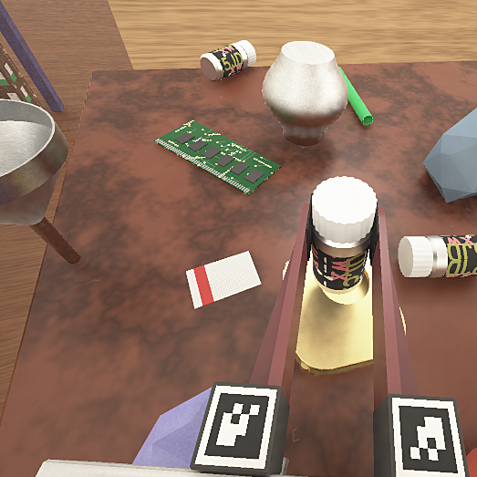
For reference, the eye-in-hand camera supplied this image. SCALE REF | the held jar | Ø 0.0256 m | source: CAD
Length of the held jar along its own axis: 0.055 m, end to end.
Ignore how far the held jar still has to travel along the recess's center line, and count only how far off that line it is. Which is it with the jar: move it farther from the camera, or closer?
Move it farther from the camera, 4.3 mm.
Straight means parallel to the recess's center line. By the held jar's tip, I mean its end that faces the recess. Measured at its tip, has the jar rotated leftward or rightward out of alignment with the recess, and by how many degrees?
Rightward, 5°
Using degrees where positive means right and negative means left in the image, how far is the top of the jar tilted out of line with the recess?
-5°
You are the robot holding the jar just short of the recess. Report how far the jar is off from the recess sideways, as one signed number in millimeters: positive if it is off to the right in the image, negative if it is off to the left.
-4.6 mm
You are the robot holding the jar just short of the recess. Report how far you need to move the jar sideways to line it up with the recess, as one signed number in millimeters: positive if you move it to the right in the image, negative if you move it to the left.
+4.6 mm
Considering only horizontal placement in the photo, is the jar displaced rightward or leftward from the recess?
It's displaced leftward.
